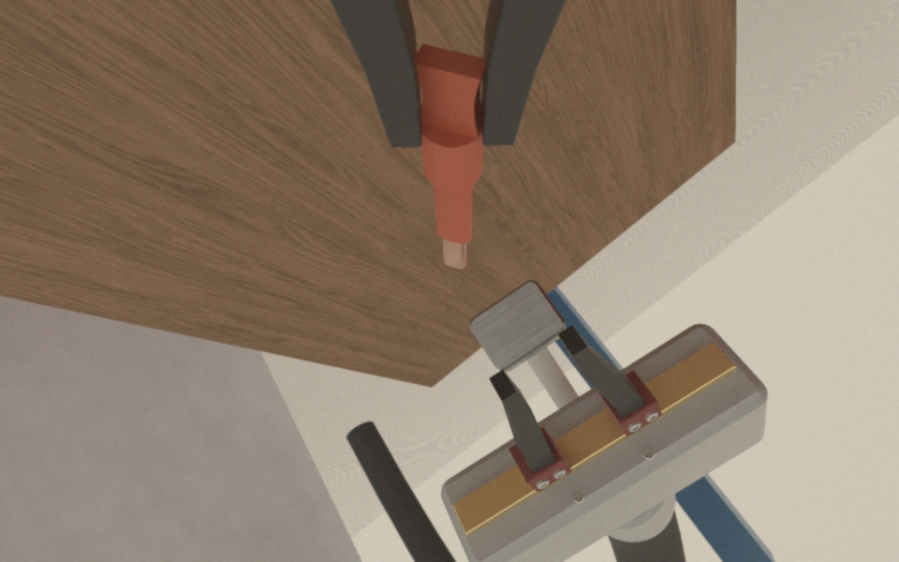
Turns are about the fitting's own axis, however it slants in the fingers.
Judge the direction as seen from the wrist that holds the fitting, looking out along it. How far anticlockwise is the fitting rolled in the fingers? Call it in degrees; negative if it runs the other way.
-19

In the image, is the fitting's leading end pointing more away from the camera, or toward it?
Away

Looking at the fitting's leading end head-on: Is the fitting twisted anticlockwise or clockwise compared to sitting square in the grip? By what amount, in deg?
Anticlockwise, 19°
